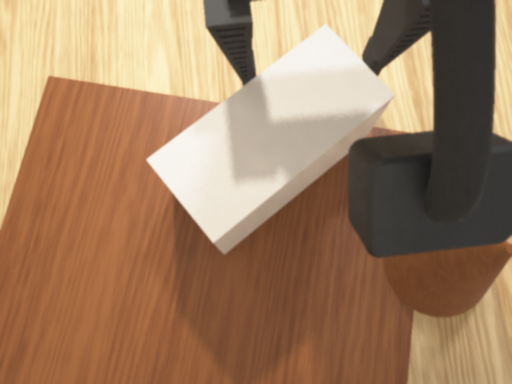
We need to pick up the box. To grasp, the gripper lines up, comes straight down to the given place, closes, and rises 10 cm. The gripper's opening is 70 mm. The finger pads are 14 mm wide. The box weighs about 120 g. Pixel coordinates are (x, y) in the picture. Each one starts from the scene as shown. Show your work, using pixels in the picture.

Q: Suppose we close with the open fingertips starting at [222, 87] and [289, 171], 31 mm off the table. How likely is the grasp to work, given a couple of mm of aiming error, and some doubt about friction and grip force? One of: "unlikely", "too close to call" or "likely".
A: Way in: a finger hits the box at [284, 161].
Answer: unlikely

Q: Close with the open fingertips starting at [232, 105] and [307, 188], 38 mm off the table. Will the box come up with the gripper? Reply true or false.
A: Way in: clear.
The fingers overlap it by 32 mm from their tips.
Width at the pads: 56 mm
Once gripped, the pads press on it head-on.
Weight: about 120 g
Center of mass: [271, 148], 2 mm horizontally from the middle of where it's gripped
The pads can hold that.
Answer: true

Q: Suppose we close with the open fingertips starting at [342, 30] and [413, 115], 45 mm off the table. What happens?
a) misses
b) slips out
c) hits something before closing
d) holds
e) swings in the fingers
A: Way in: clear.
Between the pads: nothing. They close 8 mm to the side of it.
Answer: a
